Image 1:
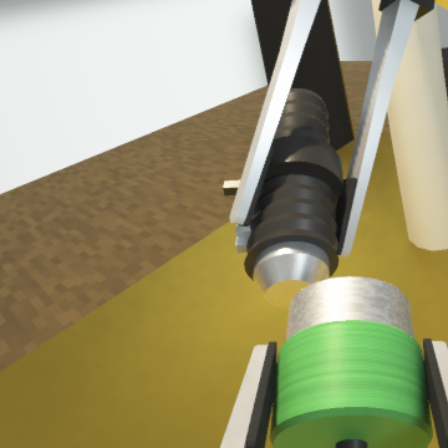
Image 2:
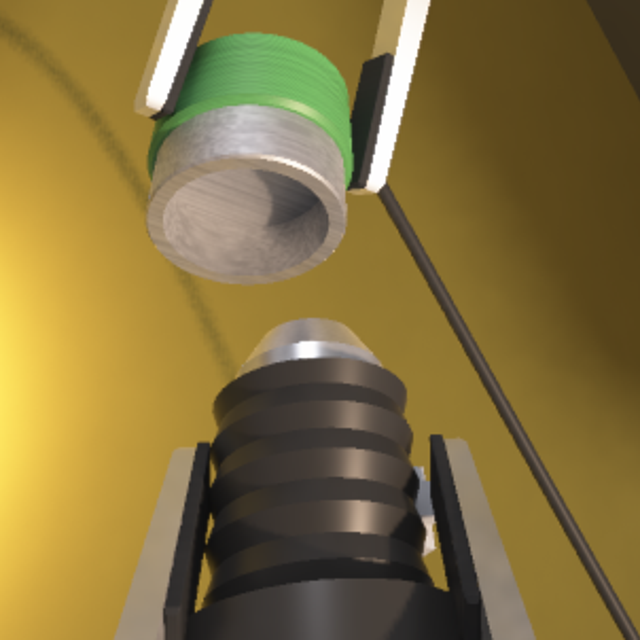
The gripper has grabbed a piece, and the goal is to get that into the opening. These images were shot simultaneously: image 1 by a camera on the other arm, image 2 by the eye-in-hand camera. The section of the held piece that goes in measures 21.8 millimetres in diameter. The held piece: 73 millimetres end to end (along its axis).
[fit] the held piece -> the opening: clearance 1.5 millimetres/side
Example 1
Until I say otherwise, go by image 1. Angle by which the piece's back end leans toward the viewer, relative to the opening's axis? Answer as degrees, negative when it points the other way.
-2
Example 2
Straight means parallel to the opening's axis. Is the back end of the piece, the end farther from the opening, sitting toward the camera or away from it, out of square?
Away from it
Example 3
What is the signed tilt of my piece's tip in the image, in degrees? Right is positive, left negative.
4°
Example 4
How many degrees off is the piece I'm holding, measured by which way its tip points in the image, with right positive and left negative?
4°
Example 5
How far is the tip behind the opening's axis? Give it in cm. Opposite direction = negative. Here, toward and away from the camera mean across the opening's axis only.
1.08
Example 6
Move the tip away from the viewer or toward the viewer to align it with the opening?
Toward
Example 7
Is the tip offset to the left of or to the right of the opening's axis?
Left
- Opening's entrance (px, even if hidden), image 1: (349, 308)
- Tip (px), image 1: (290, 294)
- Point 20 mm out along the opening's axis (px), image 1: (348, 231)
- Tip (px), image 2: (308, 343)
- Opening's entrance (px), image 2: (246, 225)
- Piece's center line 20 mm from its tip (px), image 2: (315, 507)
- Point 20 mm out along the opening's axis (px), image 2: (235, 366)
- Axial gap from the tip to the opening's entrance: 0.82 cm
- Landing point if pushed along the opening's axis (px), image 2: (307, 290)
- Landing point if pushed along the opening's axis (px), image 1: (287, 328)
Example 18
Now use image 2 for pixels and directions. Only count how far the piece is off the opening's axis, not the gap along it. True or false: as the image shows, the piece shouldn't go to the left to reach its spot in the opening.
False
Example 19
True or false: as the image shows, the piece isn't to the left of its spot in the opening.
True
